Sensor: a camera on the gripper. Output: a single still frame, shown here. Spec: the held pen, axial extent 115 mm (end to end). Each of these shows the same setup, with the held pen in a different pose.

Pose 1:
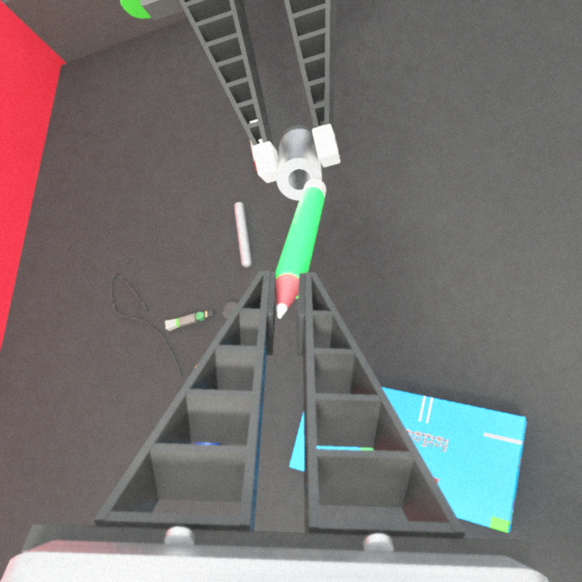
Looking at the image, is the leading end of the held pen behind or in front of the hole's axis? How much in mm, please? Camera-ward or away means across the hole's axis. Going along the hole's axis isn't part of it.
In front, 0.5 mm

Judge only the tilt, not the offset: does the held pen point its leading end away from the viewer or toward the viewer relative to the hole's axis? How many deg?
Away, 6°

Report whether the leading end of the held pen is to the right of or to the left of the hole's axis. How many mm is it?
Right, 7.5 mm
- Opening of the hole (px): (299, 179)
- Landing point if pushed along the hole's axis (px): (314, 178)

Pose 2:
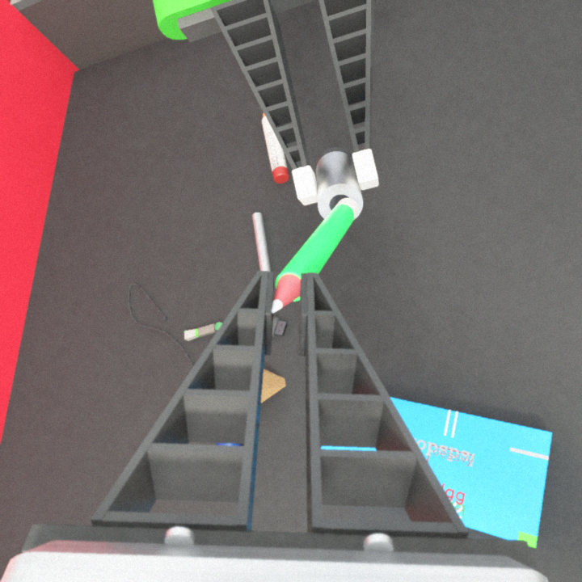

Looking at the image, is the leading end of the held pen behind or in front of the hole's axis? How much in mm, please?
In front, 3.2 mm

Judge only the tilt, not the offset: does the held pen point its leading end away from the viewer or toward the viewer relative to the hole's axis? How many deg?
Away, 14°

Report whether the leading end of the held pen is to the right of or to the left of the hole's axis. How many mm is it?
Right, 3.3 mm
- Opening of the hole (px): (340, 204)
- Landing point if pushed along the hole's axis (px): (346, 197)

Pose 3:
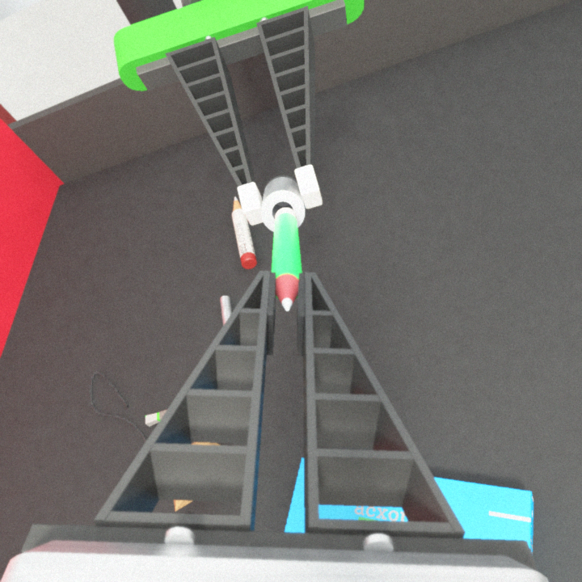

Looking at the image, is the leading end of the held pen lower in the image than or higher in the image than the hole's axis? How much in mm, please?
Lower, 0.1 mm

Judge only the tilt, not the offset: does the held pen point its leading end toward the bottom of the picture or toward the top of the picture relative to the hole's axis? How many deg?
0°

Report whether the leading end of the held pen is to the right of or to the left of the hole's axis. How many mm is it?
Right, 1.4 mm
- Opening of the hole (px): (282, 212)
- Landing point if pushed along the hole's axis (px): (285, 212)
